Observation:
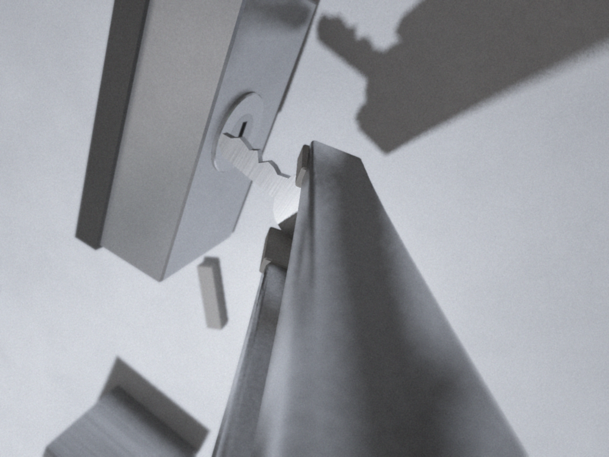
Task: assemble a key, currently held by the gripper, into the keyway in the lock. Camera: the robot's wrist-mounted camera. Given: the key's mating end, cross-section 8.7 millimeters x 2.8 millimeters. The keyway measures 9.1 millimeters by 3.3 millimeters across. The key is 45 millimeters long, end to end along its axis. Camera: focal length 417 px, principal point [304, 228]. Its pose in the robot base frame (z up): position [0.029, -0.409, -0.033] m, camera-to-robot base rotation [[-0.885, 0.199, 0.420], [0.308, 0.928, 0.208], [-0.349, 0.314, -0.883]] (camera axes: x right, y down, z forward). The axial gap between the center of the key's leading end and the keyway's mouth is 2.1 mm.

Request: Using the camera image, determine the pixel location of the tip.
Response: [222, 136]
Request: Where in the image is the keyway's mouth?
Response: [240, 134]
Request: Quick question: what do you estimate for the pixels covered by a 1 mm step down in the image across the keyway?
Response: 3.1
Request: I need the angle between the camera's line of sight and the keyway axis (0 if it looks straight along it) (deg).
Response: 66.9 degrees
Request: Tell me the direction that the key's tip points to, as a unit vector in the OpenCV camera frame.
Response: [-0.77, -0.64, 0.08]
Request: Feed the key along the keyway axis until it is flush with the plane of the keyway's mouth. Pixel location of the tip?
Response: [216, 133]
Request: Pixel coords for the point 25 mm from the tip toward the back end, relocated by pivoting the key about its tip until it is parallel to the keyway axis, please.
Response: [295, 176]
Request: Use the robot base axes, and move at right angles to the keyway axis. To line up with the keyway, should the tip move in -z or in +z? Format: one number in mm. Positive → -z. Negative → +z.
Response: +16
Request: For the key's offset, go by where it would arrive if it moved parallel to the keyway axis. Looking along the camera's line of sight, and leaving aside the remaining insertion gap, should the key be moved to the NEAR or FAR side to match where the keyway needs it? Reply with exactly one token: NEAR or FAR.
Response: FAR
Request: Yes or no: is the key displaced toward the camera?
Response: Yes
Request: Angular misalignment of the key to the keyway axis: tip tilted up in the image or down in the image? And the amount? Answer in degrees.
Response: up, 10.6 degrees
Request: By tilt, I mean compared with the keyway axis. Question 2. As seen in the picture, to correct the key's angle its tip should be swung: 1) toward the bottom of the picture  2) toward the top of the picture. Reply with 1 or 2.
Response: 1
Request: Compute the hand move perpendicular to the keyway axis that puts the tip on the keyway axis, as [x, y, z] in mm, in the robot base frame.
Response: [1.6, 1.8, -16.2]
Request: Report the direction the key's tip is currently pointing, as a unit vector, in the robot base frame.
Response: [0.59, -0.81, 0.00]
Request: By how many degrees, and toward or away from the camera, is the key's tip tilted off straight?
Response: 3.7 degrees, toward the camera.
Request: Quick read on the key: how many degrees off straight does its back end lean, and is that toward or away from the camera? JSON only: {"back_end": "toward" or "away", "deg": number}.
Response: {"back_end": "away", "deg": 3.7}
